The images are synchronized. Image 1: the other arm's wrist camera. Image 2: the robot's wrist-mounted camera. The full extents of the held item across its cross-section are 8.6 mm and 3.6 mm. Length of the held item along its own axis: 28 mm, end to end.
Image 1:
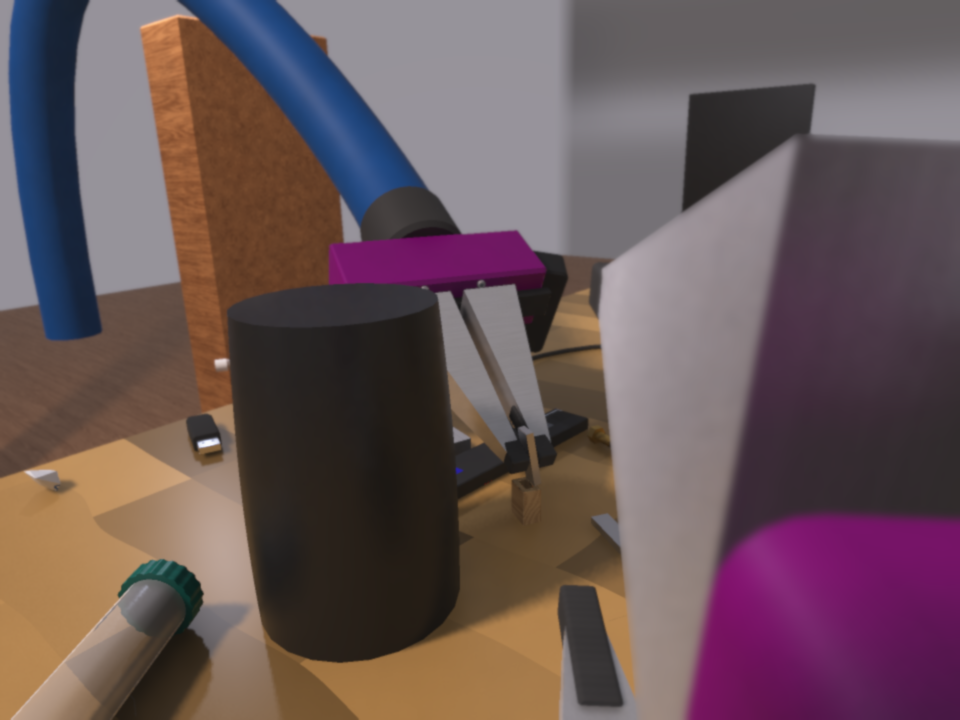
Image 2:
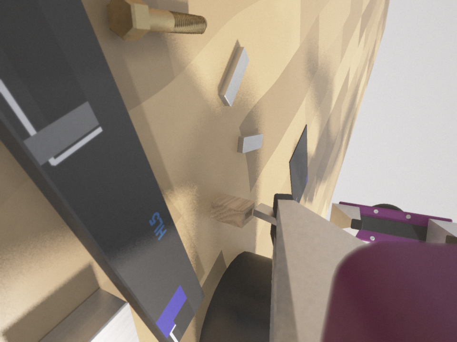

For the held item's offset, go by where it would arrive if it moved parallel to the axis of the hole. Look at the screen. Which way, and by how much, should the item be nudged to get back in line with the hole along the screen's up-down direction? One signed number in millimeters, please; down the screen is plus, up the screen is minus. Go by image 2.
+3.7 mm

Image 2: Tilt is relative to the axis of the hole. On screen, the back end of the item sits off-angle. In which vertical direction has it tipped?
Down

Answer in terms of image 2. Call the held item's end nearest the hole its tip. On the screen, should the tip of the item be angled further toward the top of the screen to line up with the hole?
No

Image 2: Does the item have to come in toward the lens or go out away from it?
in

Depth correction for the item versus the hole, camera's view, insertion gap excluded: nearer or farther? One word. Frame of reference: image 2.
nearer
